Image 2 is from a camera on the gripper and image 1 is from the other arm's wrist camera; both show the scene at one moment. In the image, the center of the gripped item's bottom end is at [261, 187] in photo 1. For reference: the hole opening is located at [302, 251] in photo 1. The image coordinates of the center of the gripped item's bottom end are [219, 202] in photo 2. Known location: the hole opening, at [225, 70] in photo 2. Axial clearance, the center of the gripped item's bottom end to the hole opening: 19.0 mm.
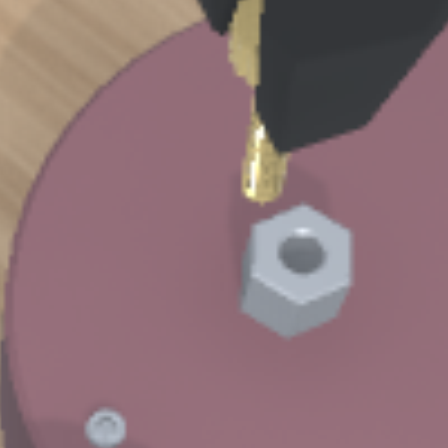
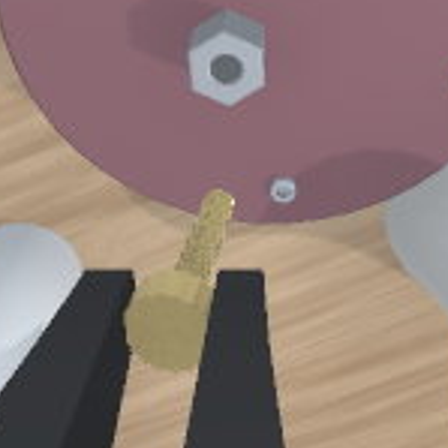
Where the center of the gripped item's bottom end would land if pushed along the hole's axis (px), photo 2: [229, 121]
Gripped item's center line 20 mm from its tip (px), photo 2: [172, 322]
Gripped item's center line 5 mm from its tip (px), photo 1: [267, 152]
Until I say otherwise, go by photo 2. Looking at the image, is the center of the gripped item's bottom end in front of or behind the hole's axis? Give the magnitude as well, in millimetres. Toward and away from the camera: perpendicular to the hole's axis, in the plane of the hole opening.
Behind, 8.2 mm
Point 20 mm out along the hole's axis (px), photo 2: [214, 149]
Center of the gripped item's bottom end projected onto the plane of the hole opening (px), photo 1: [232, 281]
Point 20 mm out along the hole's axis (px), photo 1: [341, 149]
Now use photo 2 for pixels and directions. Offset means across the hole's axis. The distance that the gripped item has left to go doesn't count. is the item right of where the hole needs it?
yes
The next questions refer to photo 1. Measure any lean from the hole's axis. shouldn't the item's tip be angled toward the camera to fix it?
no
